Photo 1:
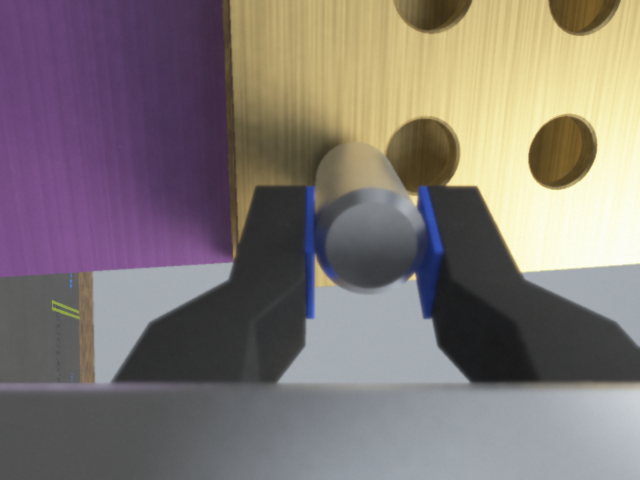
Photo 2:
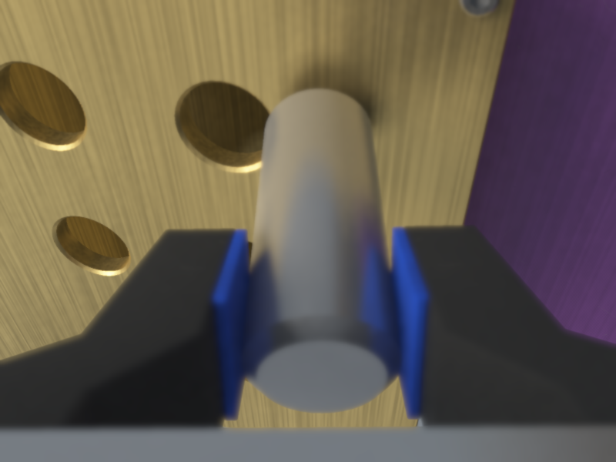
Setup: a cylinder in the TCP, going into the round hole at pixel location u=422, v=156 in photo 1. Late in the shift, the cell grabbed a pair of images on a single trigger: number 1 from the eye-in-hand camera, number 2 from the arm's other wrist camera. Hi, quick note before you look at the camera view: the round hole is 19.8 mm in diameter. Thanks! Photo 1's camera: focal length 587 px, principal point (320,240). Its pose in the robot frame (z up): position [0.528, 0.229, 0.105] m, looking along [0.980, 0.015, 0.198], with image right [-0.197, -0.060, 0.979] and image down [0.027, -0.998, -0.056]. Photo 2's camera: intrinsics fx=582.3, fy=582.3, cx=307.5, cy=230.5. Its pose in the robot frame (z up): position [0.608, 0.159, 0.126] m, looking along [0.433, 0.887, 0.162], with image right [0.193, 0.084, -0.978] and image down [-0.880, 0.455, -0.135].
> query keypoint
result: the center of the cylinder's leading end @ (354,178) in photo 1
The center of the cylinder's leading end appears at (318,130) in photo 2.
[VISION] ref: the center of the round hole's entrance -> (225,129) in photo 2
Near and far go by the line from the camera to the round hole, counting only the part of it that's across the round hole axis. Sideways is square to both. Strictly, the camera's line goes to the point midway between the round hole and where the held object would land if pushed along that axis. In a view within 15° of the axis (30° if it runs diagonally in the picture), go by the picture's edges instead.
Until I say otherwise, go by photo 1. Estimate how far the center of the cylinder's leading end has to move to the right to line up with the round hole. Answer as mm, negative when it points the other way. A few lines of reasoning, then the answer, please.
Tip at (354,178), round hole at (422,156)
Gap along the axis ≈ 3.4 mm
Pushed straight in, it lands at (350,175)
Its miss has a component of 71.4 px to the left
Scale that way ≈ 3.67 px/mm
Offset = 71.4 / 3.67 = 19.5 mm
So: 19.5
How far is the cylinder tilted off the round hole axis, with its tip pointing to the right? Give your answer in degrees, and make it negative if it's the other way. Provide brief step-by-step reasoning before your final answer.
Tip at (354,178)
50 mm back along its center line: (370,241)
If it were straight, that would be at (428,240)
The difference has a component of 56.4 px to the left
At about 5.49 px/mm, that's 56.4 / 5.49 = 10.3 mm
Its tail end leans asin(10.3 / 50) = 12° that way, so its tip points to the right
So: 12
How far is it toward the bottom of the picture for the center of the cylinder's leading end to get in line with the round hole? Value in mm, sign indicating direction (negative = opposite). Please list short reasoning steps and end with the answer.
Tip at (354,178), round hole at (422,156)
Gap along the axis ≈ 3.4 mm
Pushed straight in, it lands at (350,175)
Its miss has a component of 16.0 px toward the bottom of the picture
Scale that way ≈ 3.78 px/mm
Offset = 16.0 / 3.78 = 4.2 mm
So: -4.2
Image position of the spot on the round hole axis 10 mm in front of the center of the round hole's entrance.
(437,164)
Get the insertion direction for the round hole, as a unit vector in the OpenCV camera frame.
[-0.21, -0.31, 0.93]
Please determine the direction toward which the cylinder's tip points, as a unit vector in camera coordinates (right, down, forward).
[0.00, -0.32, 0.95]
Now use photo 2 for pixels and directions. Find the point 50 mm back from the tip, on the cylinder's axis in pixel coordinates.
(321,362)
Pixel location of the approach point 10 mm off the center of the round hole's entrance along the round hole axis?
(209,158)
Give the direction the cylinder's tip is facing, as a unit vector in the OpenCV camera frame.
[0.01, -0.69, 0.73]
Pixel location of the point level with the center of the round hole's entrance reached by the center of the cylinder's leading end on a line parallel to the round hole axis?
(321,120)
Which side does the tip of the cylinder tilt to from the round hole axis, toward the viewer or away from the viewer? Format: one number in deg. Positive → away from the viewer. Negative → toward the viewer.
5
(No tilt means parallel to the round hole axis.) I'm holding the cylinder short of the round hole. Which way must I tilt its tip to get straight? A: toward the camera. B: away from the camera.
A
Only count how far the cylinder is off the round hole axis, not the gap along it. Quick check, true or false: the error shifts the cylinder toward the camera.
True
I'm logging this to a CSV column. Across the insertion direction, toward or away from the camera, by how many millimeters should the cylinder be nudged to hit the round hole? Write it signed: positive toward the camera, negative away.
-11.9
